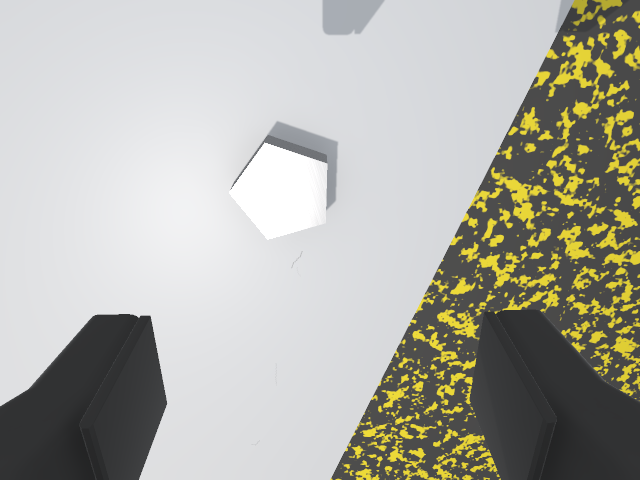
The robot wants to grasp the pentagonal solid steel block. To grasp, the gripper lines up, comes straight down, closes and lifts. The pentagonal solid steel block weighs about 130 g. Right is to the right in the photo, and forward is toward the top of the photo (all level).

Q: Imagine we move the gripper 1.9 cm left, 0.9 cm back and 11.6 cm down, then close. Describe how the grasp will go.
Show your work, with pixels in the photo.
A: Open fingertips: [198, 195] and [345, 194]
Their height above the table: 1.6 cm
Way in: clear.
Between the pads: nothing. They close 0.3 cm short of it.
Answer: The fingers miss it, and close on air.
